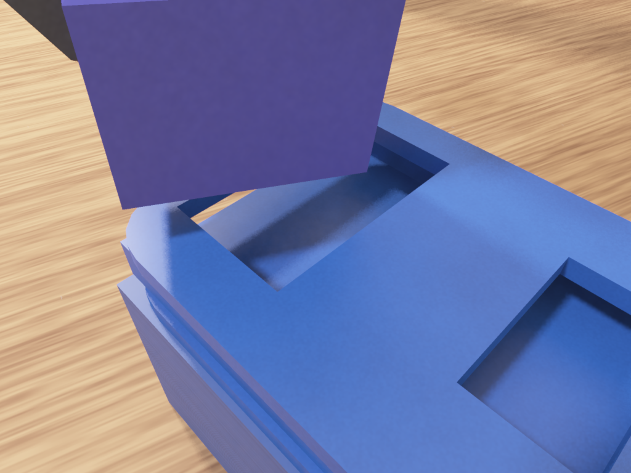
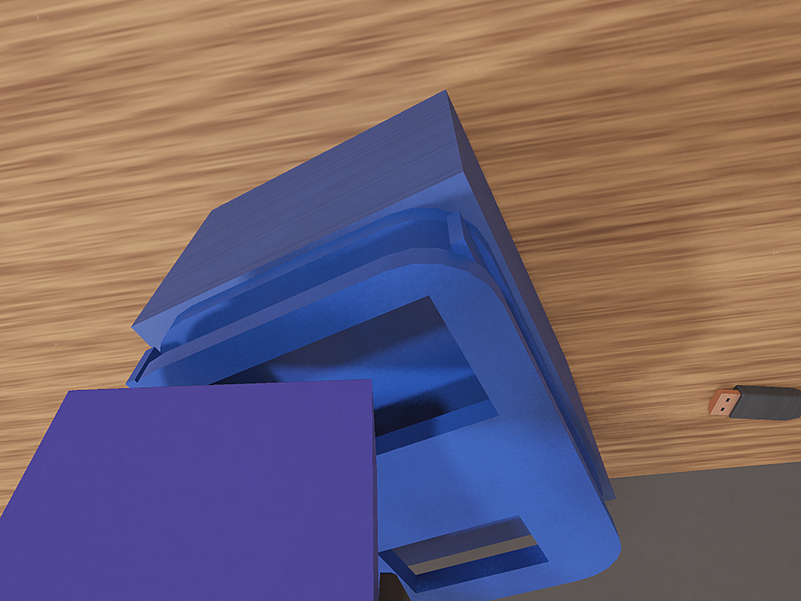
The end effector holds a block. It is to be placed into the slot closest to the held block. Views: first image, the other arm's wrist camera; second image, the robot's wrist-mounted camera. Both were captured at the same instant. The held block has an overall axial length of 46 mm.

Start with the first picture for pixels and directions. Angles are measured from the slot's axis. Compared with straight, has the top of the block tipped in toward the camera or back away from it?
It has tipped 5.0 degrees in toward the camera.
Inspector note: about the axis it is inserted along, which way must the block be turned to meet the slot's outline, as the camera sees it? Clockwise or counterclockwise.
counterclockwise
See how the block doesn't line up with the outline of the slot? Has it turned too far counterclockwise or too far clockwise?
clockwise
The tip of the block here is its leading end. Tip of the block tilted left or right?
Left
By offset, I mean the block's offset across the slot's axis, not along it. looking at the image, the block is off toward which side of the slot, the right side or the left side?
the left side
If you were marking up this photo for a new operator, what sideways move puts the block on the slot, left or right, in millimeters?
Right, 20.4 mm
